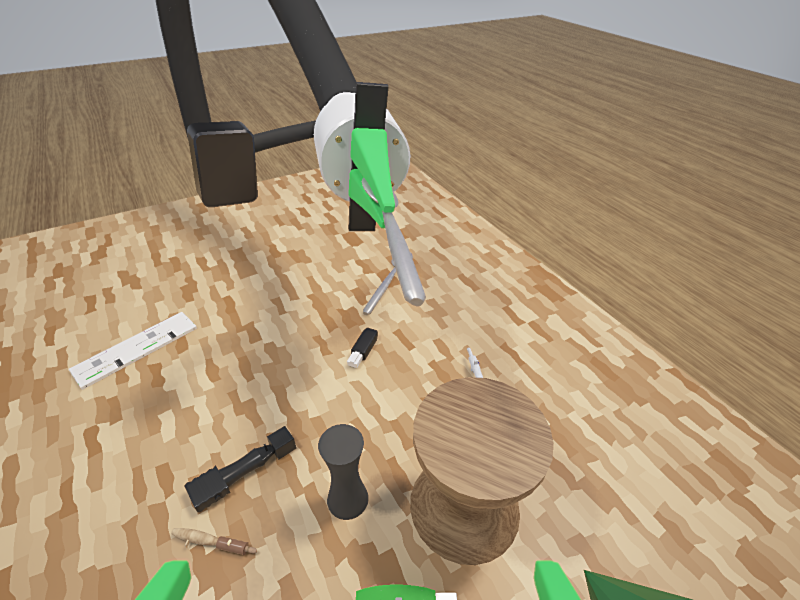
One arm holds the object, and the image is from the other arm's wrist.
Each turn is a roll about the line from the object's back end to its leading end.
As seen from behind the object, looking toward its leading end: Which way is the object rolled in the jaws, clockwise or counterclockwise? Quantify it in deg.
counterclockwise, 23°
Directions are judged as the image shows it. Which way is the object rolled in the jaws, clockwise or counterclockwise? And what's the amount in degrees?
clockwise, 23°
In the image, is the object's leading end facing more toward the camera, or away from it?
toward
